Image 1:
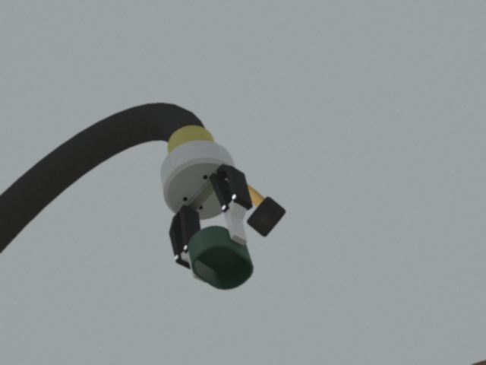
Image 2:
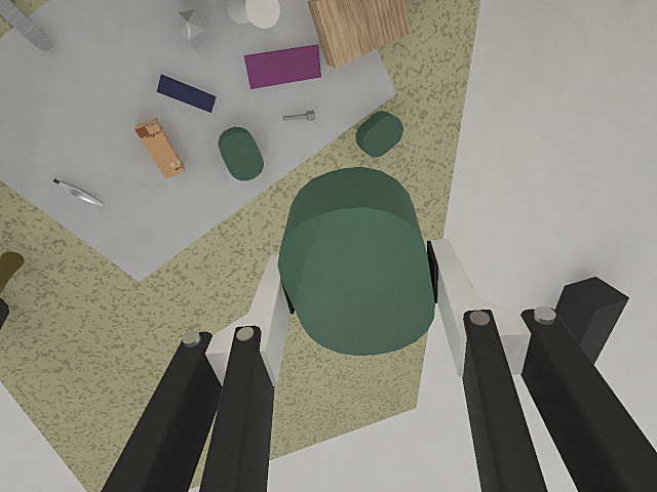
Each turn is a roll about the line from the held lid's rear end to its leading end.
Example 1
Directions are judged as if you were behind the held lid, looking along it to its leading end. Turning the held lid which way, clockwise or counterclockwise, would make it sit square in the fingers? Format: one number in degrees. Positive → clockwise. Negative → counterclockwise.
7
